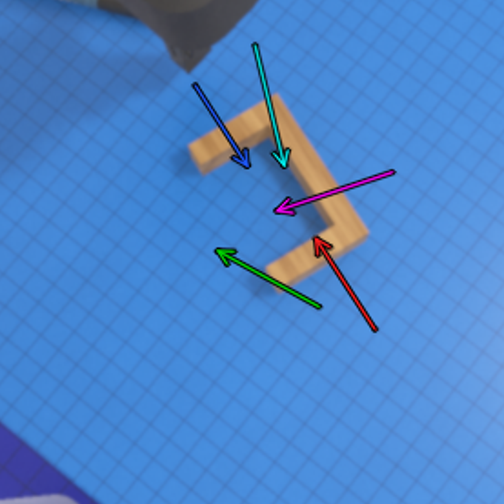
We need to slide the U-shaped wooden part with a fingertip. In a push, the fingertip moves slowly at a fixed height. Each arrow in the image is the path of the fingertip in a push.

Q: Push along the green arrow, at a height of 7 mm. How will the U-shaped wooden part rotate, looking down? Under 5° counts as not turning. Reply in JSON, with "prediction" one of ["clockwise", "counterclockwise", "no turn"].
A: {"prediction": "clockwise"}

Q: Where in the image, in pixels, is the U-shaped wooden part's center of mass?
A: (290, 186)

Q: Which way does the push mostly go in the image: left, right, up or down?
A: left

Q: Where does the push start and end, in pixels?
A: From (319, 306) to (218, 250)
